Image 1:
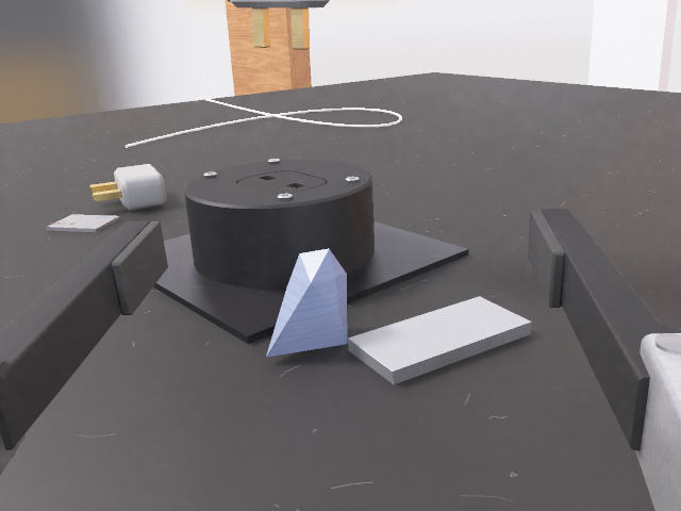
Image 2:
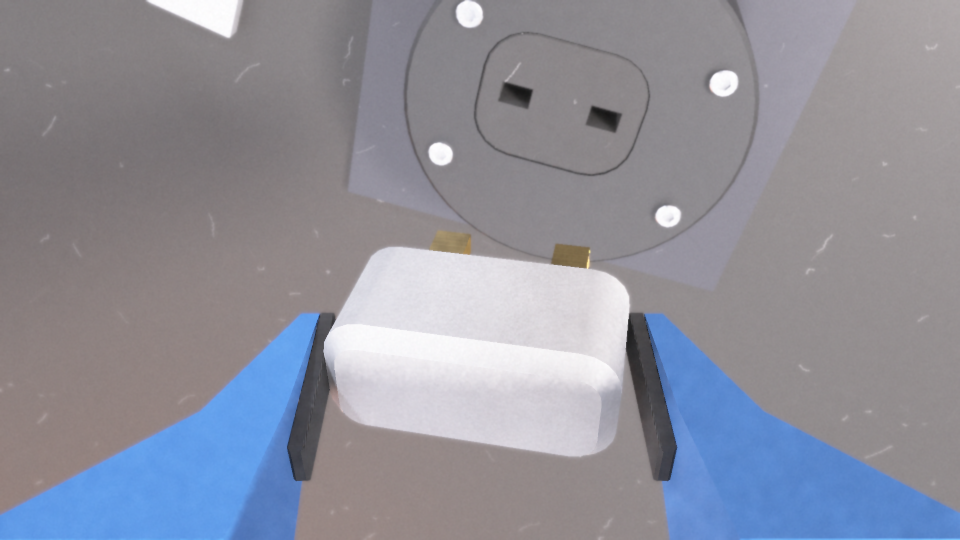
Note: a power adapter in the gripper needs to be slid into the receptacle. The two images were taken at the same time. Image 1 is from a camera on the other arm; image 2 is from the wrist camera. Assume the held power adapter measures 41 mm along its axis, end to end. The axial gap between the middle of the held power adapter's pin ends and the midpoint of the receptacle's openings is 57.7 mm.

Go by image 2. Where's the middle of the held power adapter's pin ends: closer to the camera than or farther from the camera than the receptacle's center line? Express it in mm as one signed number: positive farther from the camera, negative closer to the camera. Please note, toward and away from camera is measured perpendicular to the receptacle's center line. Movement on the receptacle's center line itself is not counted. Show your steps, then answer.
Image 2: leading end at [513, 246], receptacle at [559, 107]
Image 1: leading end at [281, 48], receptacle at [281, 181]
Let g be the gap along the axis, d the offset away from image 2's camera, and s the offset to the right in image 2
s ≈ -3.1 mm
In image 2 it looks 26.3 mm out along the axis: 0.4 g + 0.91 d + 0.02 s = 26.3
In image 1 it looks 55.9 mm out along the axis: 0.97 g + 0.15 d + 0.19 s = 55.9
Solving: g = 57.7 mm, d = 3.6 mm
Answer: 3.6
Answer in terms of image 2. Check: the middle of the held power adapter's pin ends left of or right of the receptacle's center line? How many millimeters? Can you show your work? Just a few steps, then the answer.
Leading end at [513, 246], receptacle at [559, 107]
Gap along the axis ≈ 57.7 mm
Pushed straight in, it lands at [544, 116]
Its miss has a component of 12.7 px left
Scale that way ≈ 4.14 px/mm
Offset = 12.7 / 4.14 = 3.1 mm
Answer: Left, 3.1 mm
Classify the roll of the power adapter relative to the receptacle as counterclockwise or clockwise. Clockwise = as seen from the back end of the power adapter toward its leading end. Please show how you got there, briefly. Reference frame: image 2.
Across its leading end, its midline runs from [438, 237] to [589, 254]
Matched to the receptacle, that would run from [439, 224] to [586, 267]
So it's rolled about 12° counterclockwise
Answer: Counterclockwise
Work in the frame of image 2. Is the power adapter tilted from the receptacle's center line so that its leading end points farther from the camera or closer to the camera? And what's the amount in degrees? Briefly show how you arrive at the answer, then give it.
Leading end at [513, 246]
30 mm back along its center line: [480, 352]
If it were straight, that would be at [487, 351]
The difference has a component of 2.1 px farther from the camera
At about 4.83 px/mm, that's 2.1 / 4.83 = 0.4 mm
Its back end leans asin(0.4 / 30) = 1° that way, so its leading end points closer to the camera
Answer: Closer, 1°
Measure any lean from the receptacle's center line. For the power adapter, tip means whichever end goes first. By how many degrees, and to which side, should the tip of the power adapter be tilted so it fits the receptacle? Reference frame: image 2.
2° to the left
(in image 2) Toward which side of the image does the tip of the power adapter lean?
Right
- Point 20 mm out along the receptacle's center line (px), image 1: [277, 137]
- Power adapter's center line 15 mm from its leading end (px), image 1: [279, 10]
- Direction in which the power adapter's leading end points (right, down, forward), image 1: [0.01, 0.93, 0.35]
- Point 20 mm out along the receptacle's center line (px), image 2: [551, 144]
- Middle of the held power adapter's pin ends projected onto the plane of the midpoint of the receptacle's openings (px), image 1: [291, 181]
